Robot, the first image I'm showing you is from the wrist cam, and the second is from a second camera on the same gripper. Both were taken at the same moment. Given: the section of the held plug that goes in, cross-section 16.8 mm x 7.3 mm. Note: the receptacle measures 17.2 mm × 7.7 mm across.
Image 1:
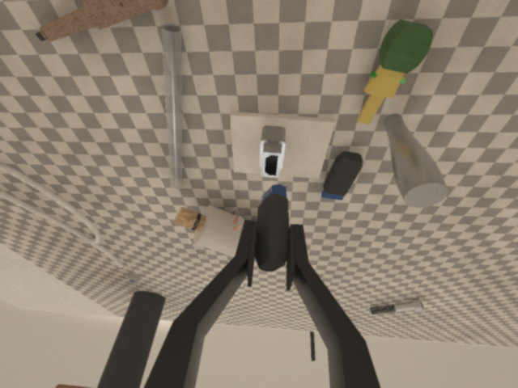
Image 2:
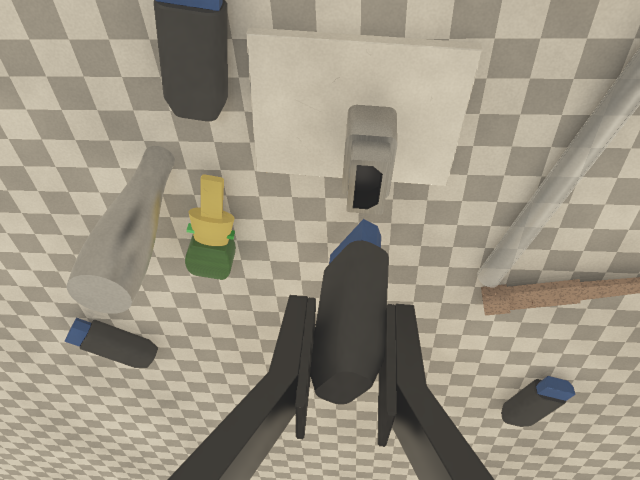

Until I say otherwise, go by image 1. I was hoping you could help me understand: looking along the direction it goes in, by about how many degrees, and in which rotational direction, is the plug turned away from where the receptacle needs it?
28.1° clockwise

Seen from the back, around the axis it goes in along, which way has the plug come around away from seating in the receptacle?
Clockwise

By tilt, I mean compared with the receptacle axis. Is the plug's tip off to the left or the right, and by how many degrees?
The left, 2.2°

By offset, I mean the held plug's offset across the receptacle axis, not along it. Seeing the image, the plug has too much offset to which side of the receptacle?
The right

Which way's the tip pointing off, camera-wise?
Toward the camera.

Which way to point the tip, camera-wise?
Away from the camera.

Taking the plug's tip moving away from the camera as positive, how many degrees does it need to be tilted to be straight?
1.9°
